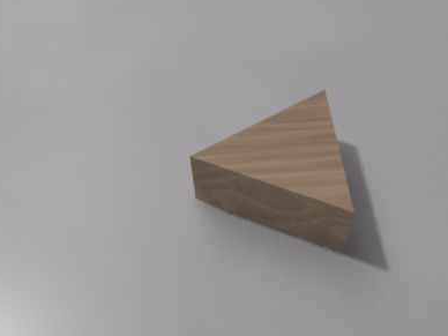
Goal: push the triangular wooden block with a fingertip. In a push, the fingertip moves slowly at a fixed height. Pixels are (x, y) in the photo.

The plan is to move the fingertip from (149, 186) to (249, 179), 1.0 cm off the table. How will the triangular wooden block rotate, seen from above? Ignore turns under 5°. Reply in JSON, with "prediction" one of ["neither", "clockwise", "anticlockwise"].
{"prediction": "neither"}
